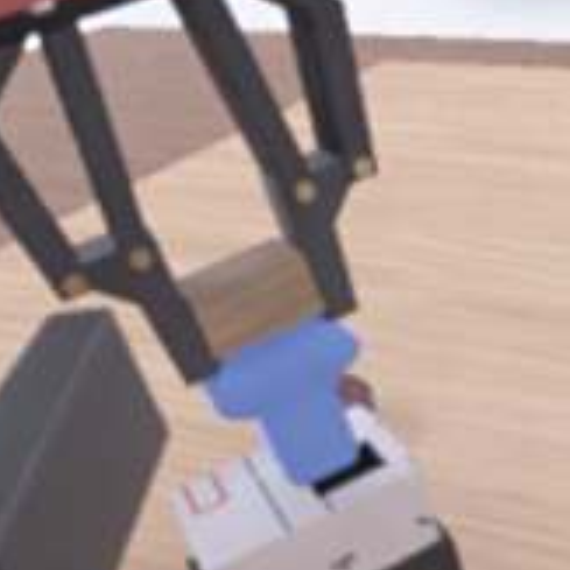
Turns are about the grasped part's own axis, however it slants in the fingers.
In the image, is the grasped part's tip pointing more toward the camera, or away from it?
away
